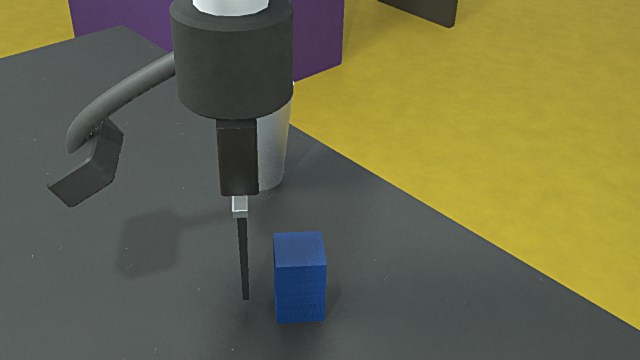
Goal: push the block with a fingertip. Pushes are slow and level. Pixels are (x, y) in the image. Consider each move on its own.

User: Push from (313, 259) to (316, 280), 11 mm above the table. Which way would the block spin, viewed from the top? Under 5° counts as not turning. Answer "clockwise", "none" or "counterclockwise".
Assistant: clockwise

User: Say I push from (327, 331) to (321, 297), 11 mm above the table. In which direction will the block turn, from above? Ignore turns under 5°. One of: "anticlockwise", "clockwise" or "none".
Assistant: anticlockwise

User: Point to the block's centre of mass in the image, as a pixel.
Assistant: (298, 277)
